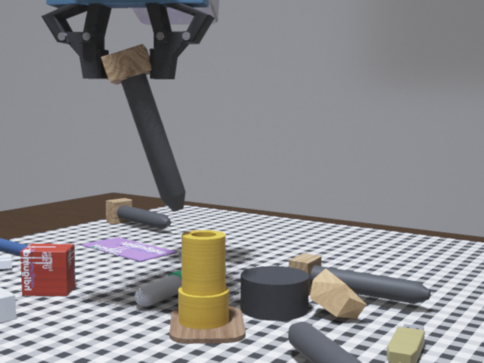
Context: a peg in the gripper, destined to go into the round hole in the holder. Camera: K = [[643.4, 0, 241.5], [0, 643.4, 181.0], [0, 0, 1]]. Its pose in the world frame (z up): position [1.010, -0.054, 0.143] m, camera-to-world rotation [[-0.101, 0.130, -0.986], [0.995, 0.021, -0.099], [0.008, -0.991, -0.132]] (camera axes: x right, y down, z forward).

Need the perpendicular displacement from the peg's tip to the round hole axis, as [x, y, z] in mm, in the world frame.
[-4.5, 14.8, 0.0]
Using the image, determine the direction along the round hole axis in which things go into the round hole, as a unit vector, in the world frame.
[0.00, 0.00, -1.00]
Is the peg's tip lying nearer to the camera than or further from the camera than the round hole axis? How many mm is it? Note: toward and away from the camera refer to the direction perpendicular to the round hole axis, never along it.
Hard to tell from this view: probably between 5 mm nearer and 8 mm further. A closer look or another angle would help.
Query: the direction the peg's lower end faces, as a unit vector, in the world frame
[-0.01, 0.32, -0.95]
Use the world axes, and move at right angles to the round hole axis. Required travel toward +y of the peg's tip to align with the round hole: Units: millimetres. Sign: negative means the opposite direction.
15
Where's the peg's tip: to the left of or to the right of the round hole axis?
Left
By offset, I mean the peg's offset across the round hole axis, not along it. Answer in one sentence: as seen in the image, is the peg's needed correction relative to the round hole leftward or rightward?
Its needed correction is rightward.
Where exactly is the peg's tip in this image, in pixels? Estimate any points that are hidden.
x=178, y=210
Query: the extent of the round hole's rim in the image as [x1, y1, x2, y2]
[190, 231, 216, 237]
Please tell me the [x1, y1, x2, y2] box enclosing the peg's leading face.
[173, 208, 183, 212]
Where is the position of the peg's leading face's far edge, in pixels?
x=178, y=209
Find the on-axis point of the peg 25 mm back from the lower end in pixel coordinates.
x=165, y=171
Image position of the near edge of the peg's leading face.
x=178, y=210
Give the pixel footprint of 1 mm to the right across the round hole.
1.6
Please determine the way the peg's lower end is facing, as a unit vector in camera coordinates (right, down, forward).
[0.31, 0.94, 0.11]
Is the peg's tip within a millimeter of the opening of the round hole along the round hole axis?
No
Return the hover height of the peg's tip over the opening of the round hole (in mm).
16
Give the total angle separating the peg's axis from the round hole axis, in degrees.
19
